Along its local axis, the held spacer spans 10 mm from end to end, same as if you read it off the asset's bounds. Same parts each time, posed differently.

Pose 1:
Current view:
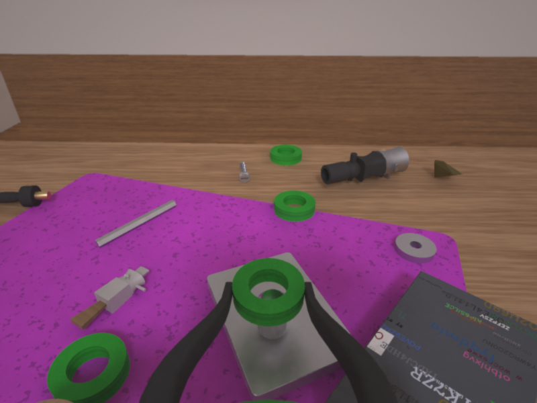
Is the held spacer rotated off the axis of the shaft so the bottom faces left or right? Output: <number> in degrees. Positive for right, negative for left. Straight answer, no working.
0
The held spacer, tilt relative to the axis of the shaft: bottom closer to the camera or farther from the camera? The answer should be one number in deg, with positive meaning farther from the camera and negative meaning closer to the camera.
+2
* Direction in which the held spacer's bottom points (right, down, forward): [0.00, 0.82, 0.57]

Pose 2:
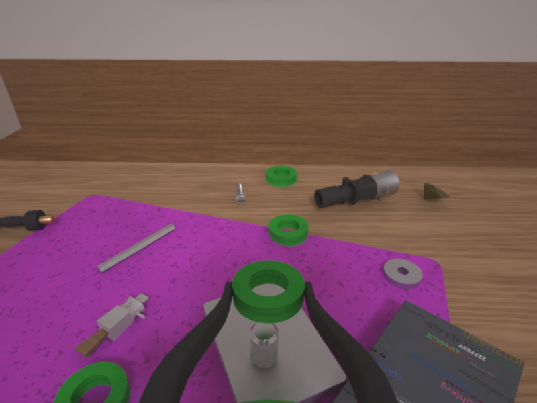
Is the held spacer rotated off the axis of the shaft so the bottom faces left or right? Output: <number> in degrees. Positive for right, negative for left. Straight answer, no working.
0
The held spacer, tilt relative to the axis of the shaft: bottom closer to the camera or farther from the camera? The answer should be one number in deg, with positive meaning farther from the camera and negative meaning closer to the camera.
-5
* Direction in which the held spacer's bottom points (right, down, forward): [0.00, 0.89, 0.46]

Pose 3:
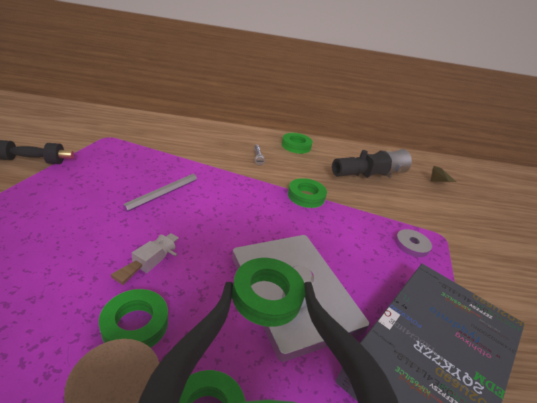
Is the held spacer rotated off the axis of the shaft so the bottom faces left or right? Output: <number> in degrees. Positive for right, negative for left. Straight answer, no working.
-2
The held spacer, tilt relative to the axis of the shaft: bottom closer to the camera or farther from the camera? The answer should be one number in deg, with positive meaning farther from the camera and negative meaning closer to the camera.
-1
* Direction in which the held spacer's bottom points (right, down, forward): [-0.18, 0.80, 0.57]

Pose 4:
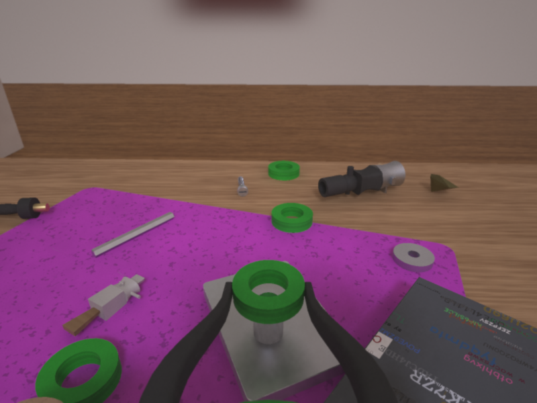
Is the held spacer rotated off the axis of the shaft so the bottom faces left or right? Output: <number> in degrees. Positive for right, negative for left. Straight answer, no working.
0
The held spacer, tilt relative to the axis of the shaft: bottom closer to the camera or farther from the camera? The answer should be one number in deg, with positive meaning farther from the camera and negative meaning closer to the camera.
+1
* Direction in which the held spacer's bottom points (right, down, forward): [0.00, 0.88, 0.48]

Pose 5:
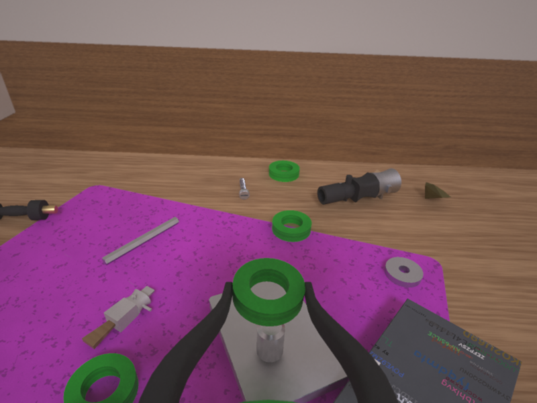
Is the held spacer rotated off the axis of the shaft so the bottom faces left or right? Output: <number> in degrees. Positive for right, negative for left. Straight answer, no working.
-2
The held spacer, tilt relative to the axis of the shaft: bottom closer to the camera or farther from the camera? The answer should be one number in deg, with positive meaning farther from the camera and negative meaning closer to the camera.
+1
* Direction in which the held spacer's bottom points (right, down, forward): [-0.07, 0.82, 0.57]

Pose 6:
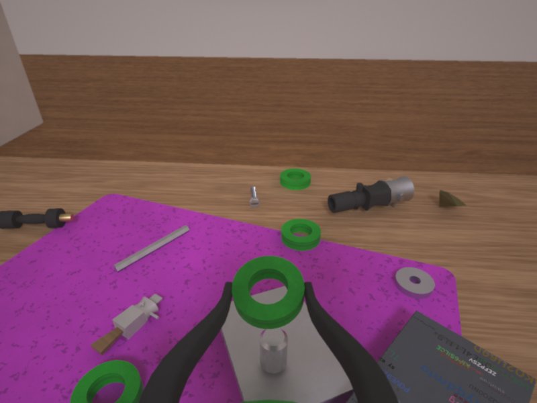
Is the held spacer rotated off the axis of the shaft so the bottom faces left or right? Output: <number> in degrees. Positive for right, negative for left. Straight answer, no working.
+3
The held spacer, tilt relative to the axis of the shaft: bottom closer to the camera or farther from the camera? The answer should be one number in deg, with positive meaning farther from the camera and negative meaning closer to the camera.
+13
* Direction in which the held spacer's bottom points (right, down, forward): [0.05, 0.70, 0.71]
